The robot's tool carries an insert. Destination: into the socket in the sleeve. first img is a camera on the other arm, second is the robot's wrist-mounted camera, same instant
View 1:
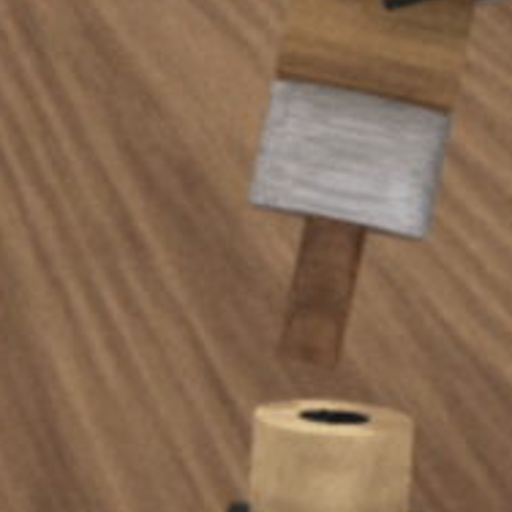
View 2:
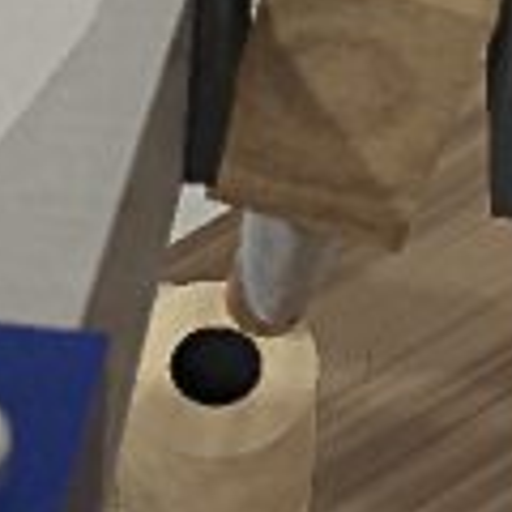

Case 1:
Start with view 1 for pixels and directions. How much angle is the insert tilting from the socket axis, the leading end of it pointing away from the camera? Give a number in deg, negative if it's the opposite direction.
-10
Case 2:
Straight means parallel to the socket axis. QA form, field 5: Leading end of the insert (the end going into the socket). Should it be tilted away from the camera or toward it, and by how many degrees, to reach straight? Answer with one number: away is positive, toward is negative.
10°
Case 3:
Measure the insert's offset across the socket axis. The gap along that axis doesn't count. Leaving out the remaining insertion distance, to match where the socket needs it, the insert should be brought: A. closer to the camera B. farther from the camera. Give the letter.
A
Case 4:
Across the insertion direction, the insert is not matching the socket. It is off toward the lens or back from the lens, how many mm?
Back from the lens, 3.1 mm.
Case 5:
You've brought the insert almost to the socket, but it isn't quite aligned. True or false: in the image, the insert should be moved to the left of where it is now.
False
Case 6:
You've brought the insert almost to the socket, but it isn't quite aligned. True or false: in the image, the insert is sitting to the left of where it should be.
True
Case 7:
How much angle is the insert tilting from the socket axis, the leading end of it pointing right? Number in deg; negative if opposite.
-8
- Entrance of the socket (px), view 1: [334, 416]
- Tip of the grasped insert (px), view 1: [307, 362]
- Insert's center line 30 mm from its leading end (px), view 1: [368, 71]
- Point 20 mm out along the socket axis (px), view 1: [347, 214]
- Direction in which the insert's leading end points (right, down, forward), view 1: [-0.21, 0.98, -0.01]
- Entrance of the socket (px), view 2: [216, 365]
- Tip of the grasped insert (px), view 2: [264, 300]
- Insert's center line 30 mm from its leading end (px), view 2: [336, 88]
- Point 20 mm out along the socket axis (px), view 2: [217, 193]
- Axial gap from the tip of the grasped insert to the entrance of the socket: 4.8 mm
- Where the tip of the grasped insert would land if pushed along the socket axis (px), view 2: [263, 339]
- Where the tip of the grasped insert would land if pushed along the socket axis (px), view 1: [304, 408]
